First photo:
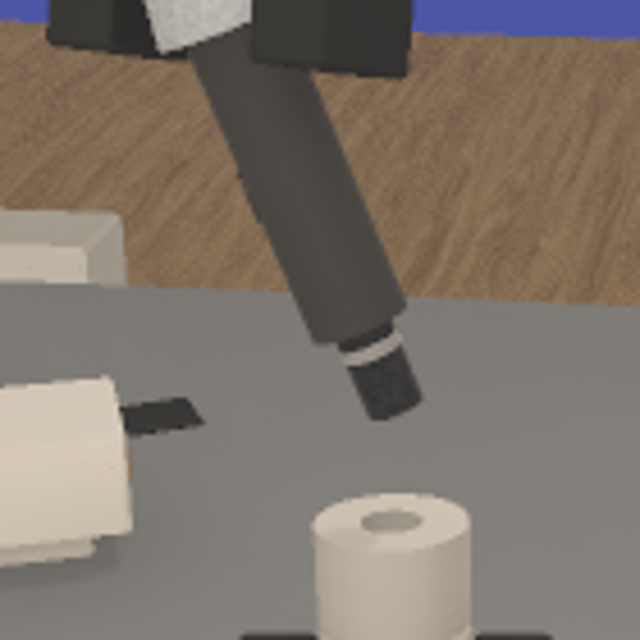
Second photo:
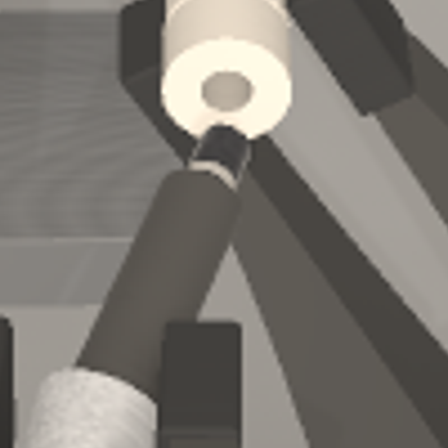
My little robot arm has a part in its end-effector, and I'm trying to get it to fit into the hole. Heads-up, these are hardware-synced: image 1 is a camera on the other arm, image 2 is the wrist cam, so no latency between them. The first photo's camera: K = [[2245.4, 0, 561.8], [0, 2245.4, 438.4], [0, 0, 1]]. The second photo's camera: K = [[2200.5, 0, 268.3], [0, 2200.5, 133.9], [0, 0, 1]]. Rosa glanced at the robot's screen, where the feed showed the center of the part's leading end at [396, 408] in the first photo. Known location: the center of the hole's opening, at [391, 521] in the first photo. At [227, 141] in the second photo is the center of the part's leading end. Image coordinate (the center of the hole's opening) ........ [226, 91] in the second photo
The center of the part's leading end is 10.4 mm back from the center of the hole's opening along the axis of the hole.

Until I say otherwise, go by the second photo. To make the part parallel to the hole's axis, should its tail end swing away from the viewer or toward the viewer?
toward
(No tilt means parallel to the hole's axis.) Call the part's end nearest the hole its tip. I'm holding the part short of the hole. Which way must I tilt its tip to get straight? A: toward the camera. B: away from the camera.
B
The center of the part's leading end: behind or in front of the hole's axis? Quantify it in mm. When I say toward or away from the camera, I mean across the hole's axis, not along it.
in front, 1.3 mm
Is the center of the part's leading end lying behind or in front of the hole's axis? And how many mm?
in front, 1.3 mm
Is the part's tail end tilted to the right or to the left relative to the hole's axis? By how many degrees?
left, 18°
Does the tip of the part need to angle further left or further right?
Further left
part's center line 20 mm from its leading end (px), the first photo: [308, 202]
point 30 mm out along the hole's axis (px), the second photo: [226, 276]
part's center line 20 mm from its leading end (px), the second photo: [163, 283]
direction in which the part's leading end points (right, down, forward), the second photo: [0.31, -0.70, 0.65]
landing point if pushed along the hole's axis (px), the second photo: [227, 81]
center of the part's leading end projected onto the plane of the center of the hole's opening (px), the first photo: [400, 517]
